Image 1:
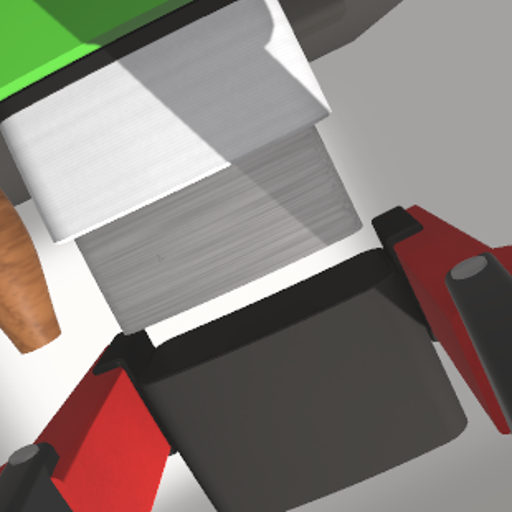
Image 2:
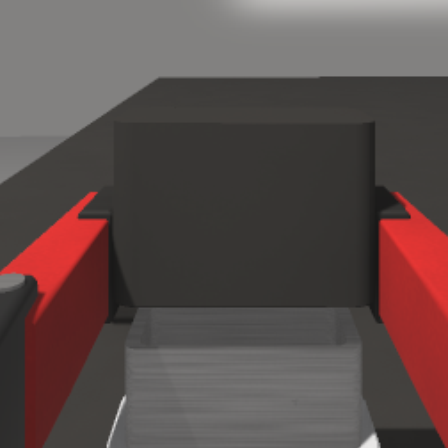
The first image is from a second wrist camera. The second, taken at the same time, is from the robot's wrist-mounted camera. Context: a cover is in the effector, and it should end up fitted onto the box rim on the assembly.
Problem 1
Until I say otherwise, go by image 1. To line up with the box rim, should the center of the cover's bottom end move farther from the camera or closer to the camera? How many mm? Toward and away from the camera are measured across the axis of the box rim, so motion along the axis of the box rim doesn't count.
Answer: 0.1 mm farther
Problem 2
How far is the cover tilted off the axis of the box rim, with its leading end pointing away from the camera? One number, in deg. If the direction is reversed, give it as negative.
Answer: 0
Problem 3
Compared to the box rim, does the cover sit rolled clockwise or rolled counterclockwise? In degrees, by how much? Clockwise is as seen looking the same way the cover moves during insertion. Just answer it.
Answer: 0 deg
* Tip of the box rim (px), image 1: (242, 273)
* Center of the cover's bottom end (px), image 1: (263, 315)
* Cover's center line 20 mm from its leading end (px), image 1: (309, 401)
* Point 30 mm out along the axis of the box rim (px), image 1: (312, 405)
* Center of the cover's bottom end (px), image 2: (243, 281)
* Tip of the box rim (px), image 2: (243, 324)
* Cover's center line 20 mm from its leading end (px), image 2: (244, 185)
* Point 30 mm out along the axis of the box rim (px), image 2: (243, 179)
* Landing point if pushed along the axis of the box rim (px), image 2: (243, 324)
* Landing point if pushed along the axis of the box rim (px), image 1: (241, 273)
